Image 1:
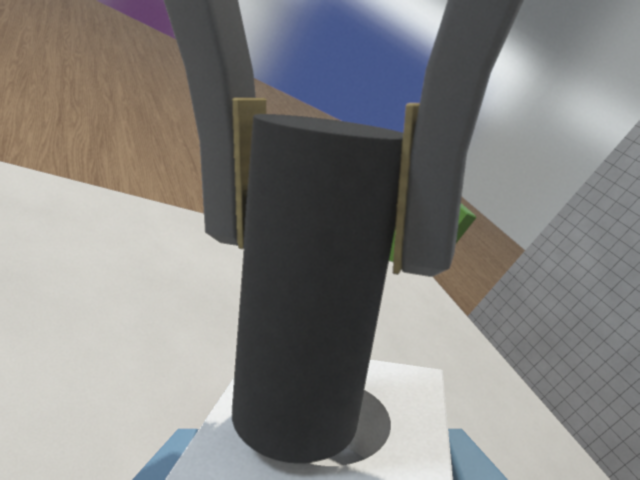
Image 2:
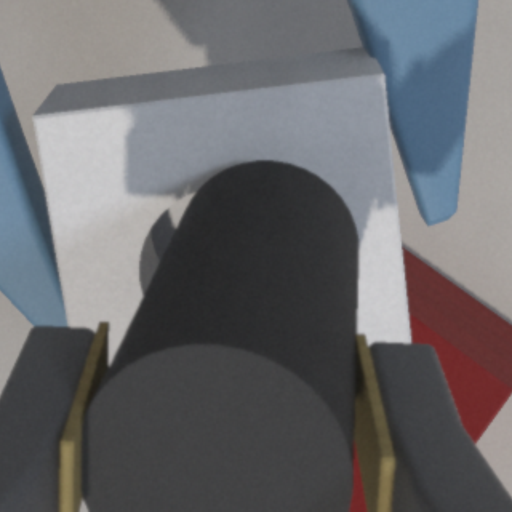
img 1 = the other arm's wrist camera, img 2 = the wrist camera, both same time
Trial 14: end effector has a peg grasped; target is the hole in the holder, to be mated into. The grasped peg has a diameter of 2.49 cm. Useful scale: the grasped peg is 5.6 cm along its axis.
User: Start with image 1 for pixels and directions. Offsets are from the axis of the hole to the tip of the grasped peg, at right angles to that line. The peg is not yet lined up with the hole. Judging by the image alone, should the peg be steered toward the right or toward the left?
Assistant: Toward the right
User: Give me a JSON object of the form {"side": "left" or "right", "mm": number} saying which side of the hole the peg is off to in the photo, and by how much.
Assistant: {"side": "left", "mm": 6.8}
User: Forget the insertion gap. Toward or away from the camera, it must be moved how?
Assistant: Away from the camera
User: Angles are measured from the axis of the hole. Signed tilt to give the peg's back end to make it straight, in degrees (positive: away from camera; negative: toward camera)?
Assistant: +1.7°
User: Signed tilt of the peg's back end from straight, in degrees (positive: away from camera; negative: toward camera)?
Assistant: -1.7°
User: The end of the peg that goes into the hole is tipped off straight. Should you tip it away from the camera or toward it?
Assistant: toward
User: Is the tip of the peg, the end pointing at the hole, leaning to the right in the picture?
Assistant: No
